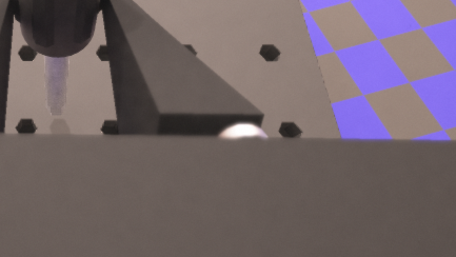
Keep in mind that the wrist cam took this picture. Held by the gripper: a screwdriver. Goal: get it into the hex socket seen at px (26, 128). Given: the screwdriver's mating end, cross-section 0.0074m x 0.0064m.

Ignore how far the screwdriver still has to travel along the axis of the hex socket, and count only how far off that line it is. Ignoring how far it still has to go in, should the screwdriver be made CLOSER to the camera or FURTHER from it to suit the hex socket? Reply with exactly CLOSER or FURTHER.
CLOSER
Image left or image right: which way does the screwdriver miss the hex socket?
Image right
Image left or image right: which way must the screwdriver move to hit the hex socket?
Image left
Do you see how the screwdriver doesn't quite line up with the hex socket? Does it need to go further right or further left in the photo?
It needs to go further left.
